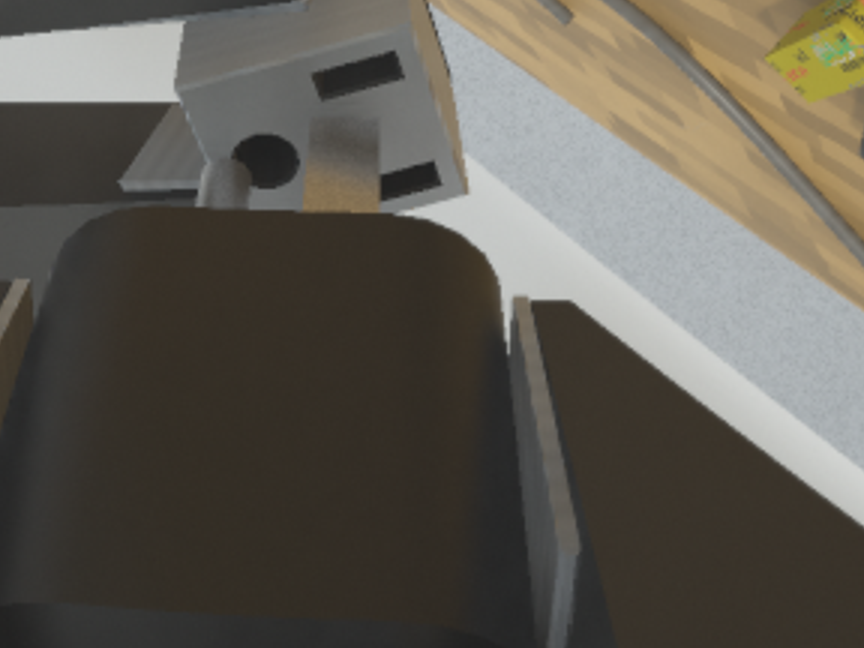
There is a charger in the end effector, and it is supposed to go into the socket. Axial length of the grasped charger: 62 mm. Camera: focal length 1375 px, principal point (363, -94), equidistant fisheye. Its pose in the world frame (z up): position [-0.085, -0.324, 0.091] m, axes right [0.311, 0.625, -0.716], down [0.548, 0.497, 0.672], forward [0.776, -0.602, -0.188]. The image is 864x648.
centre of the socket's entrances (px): (325, 145)
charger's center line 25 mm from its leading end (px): (271, 357)
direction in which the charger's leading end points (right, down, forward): [0.01, -0.40, 0.92]
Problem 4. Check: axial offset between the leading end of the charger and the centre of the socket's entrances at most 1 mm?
yes
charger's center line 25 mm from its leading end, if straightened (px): (285, 362)
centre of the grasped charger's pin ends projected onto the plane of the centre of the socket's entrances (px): (289, 174)
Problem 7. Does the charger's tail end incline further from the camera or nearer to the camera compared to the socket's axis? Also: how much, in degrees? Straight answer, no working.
nearer, 1°
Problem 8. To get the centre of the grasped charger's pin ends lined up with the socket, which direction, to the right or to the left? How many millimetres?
right, 3.3 mm
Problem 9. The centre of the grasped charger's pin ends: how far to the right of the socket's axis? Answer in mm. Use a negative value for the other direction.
-3.3
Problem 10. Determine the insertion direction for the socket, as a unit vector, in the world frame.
[0.46, -0.77, -0.43]
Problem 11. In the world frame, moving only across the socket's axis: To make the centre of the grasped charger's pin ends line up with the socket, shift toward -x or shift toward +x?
-x
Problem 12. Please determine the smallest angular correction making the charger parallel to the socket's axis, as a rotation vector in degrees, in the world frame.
[-2, 0, -2]
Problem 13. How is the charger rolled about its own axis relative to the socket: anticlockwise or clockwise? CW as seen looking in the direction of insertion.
clockwise
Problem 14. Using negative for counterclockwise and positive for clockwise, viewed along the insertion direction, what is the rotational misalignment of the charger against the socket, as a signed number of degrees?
+18°
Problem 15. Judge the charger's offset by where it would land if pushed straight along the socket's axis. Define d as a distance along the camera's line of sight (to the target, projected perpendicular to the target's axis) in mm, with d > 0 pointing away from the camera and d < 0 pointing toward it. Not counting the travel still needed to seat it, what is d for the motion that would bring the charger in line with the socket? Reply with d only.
-3.3
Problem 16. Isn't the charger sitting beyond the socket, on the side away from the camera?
Yes
